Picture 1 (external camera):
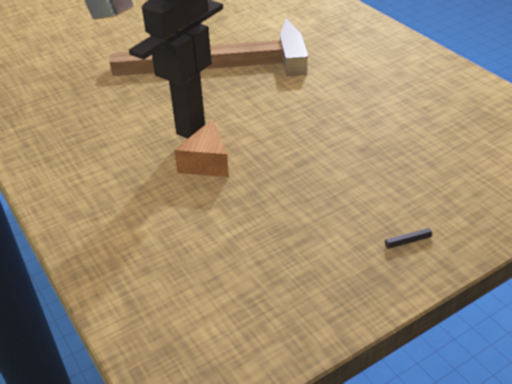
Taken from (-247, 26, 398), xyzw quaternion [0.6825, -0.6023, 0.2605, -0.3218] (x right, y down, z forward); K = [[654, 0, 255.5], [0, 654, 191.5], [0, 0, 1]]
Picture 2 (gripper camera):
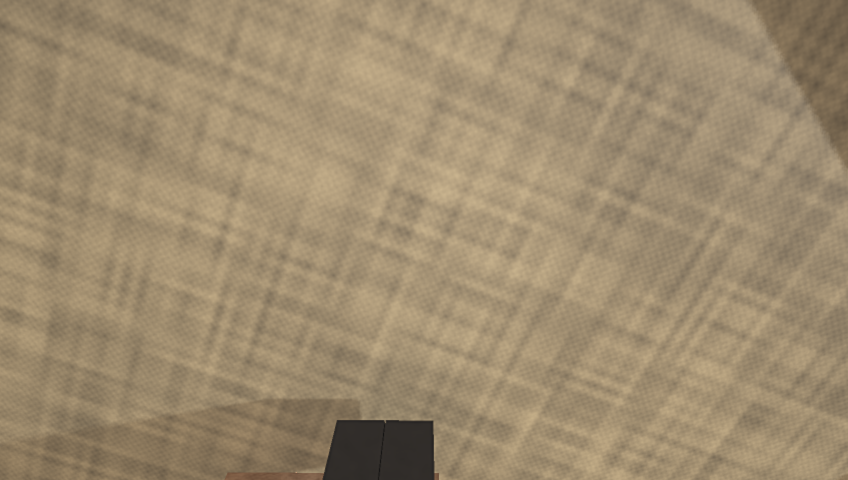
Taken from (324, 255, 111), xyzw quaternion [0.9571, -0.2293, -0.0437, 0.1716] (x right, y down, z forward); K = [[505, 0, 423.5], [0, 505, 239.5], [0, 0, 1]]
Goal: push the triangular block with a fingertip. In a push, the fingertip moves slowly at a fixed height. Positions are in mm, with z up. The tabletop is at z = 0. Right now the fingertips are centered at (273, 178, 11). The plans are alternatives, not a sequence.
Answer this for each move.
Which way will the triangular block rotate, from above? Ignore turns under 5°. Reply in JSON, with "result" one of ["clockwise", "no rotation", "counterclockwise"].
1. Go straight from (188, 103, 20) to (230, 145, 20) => {"result": "counterclockwise"}
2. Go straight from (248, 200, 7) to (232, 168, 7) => {"result": "counterclockwise"}
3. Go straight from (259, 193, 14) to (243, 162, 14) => {"result": "no rotation"}
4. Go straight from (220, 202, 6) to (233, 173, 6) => {"result": "counterclockwise"}
